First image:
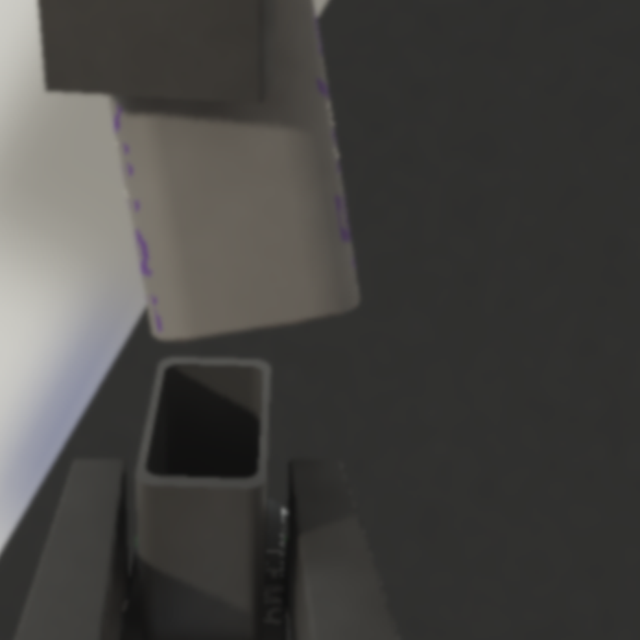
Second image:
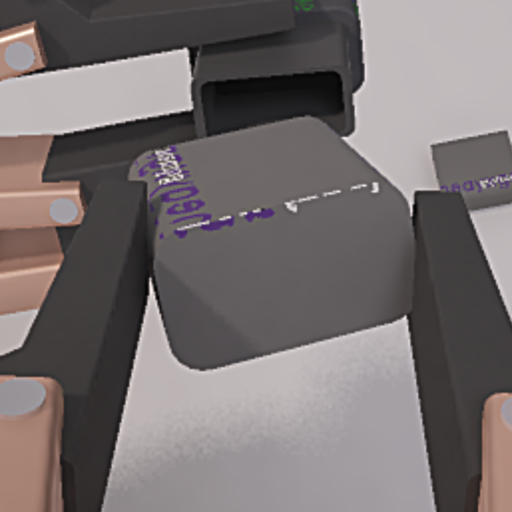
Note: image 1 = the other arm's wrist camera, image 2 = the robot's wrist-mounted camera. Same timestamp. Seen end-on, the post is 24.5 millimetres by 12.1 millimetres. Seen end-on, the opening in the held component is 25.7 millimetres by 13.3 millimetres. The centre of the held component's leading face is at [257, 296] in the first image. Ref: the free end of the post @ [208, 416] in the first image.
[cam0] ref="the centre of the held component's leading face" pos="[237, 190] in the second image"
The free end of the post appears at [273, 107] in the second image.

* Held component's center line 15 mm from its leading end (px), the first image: [228, 130]
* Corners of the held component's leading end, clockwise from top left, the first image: [176, 283], [341, 256], [364, 312], [148, 347]
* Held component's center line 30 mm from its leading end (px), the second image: [285, 266]
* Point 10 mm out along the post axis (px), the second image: [271, 137]
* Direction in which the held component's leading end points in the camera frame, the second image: [-0.22, -0.16, 0.96]
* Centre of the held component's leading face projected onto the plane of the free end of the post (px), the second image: [243, 138]
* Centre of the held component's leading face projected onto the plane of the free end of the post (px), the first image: [254, 446]
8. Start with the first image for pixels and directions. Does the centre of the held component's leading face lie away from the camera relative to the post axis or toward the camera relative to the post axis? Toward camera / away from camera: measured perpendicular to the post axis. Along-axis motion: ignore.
Toward
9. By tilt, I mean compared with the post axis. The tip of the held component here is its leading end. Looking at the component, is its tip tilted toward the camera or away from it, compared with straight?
toward
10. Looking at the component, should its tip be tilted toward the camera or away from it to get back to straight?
away
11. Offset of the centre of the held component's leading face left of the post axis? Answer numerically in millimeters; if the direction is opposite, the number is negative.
-4.6
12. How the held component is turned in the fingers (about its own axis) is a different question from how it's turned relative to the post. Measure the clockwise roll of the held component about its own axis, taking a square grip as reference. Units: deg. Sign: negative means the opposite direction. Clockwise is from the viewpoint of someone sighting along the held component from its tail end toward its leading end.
-11.5
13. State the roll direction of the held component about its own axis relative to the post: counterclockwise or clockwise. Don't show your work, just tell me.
Counterclockwise
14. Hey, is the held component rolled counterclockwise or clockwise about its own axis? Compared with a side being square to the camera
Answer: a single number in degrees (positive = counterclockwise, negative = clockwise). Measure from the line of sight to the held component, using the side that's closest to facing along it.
-2.2
